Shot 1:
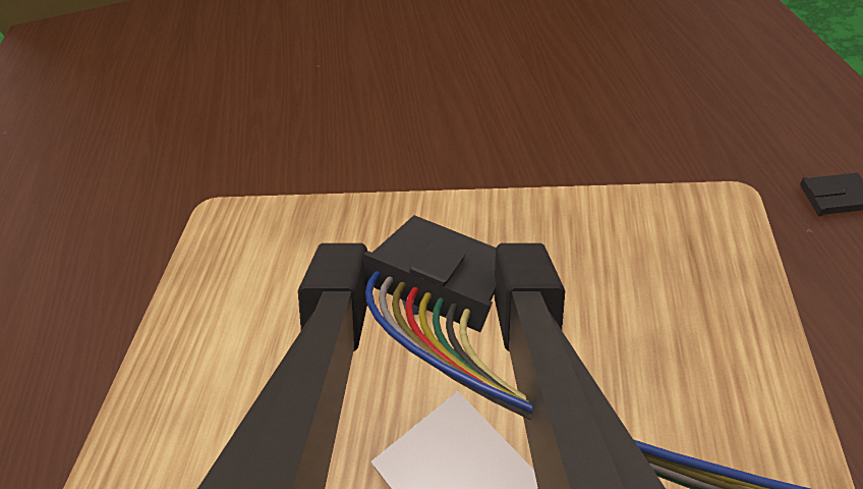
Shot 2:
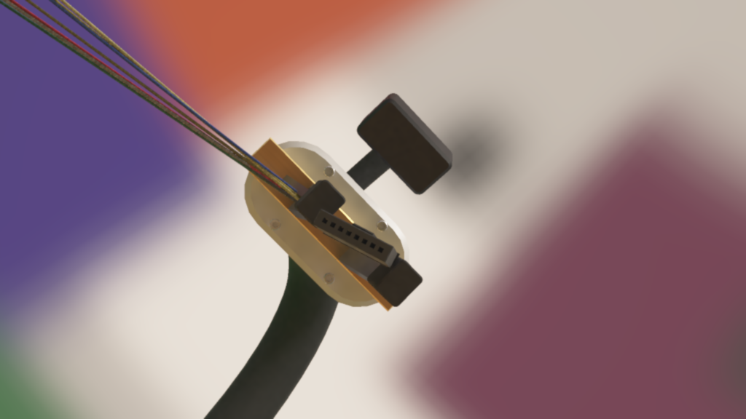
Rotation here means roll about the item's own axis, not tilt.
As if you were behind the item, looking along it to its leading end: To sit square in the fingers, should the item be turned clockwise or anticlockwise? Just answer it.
Anticlockwise
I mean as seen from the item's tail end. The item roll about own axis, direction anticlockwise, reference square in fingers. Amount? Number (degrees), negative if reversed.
-18
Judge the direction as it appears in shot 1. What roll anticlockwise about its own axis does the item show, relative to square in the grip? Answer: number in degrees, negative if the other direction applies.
-18
